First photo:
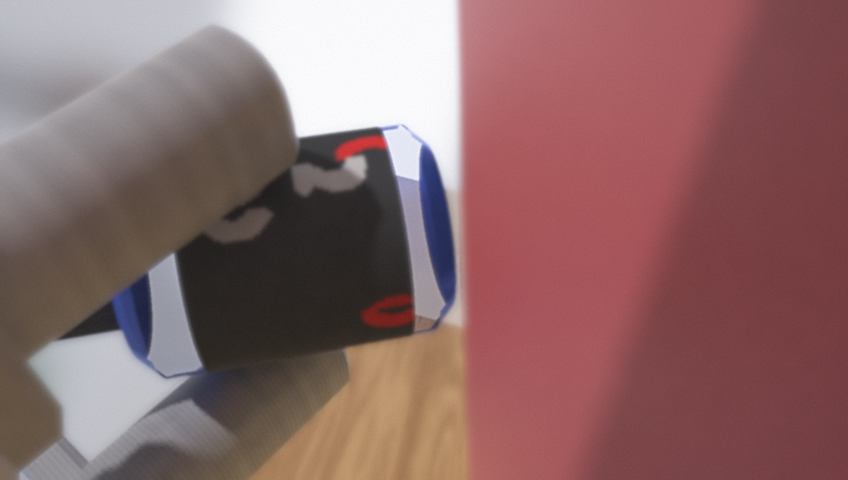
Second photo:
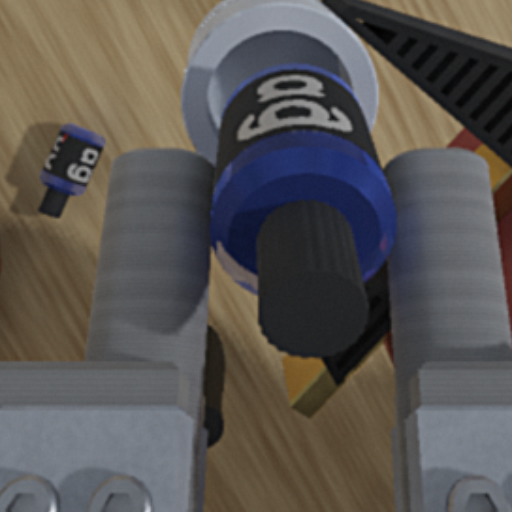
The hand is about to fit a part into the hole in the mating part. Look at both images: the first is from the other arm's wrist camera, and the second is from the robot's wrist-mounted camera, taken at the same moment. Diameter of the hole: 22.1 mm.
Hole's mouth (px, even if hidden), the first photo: (492, 218)
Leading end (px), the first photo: (436, 224)
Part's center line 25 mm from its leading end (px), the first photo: (171, 266)
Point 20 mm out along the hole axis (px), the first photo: (290, 222)
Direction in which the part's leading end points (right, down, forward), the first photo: [0.98, -0.16, 0.15]
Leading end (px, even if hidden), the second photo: (292, 125)
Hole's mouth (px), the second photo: (281, 103)
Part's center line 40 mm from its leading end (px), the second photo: (313, 310)
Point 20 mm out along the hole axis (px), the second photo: (294, 146)
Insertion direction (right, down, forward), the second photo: [-0.11, -0.30, 0.95]
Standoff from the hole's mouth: 5.9 mm
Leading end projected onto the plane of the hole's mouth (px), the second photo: (288, 113)
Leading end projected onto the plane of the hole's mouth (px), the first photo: (496, 223)
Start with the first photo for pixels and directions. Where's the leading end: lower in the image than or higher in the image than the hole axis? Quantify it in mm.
Lower, 0.5 mm
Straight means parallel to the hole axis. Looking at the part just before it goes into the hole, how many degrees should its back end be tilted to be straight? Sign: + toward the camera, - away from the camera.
-3°
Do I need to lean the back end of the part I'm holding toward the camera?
No.
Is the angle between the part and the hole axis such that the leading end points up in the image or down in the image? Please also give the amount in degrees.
Up, 7°
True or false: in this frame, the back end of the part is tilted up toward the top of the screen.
False
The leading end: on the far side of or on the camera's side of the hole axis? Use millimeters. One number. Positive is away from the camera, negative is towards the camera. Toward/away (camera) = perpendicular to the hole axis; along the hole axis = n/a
-2.0
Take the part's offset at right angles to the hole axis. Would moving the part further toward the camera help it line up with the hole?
No
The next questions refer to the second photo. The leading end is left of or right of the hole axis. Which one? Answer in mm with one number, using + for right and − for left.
0.5
